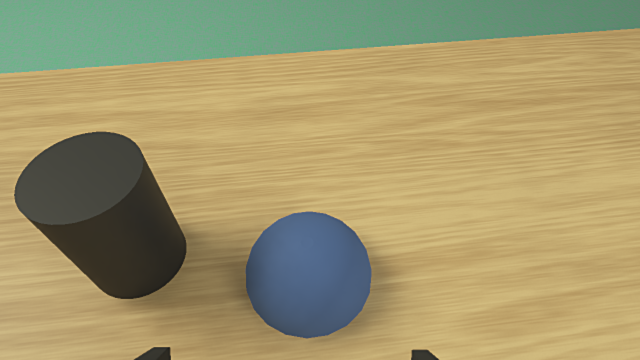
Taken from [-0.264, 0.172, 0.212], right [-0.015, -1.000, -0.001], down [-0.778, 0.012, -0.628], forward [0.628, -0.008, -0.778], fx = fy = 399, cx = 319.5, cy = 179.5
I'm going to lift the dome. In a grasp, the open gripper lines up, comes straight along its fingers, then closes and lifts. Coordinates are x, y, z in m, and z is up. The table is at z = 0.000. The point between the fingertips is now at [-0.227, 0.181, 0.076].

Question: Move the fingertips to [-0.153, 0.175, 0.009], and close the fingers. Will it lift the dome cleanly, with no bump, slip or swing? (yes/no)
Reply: yes

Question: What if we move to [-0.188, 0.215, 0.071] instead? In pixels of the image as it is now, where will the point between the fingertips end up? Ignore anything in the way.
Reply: [208, 257]

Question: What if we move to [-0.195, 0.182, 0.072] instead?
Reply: [292, 269]

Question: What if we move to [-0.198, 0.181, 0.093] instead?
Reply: [290, 249]
